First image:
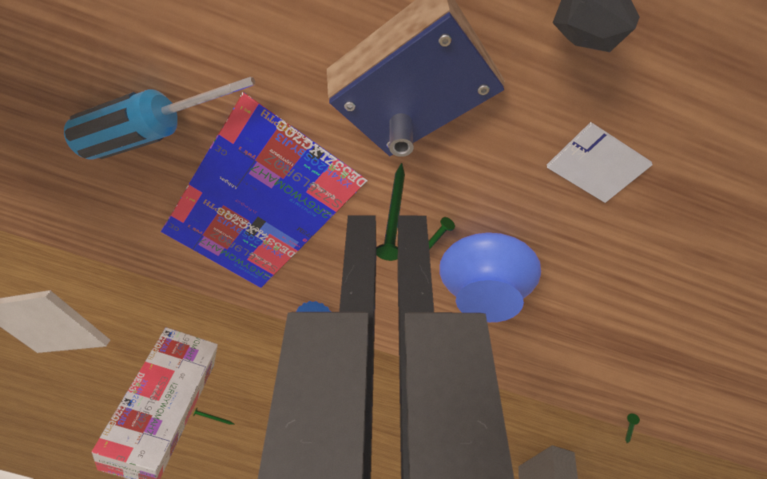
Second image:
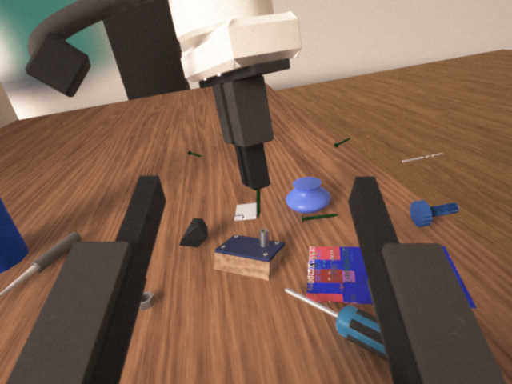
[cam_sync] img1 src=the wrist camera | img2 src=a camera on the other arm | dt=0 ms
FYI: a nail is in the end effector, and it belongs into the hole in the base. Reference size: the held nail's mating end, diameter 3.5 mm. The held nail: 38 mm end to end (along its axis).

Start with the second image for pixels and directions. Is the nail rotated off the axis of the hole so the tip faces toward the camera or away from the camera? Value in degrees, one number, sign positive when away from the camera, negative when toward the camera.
6

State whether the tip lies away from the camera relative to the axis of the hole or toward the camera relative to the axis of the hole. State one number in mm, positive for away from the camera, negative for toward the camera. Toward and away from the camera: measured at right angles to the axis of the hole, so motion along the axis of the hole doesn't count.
-2

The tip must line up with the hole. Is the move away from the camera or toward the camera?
away

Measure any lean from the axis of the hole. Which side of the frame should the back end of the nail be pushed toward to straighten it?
Left

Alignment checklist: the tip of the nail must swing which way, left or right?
right
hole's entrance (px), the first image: (401, 147)
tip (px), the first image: (401, 163)
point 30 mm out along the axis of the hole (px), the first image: (402, 211)
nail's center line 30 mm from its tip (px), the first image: (391, 233)
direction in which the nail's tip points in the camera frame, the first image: [0.13, -0.81, 0.58]
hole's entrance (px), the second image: (263, 230)
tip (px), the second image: (258, 218)
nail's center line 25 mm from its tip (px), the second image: (258, 191)
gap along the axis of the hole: 13 mm
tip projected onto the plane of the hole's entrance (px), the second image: (258, 231)
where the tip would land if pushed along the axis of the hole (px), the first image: (401, 137)
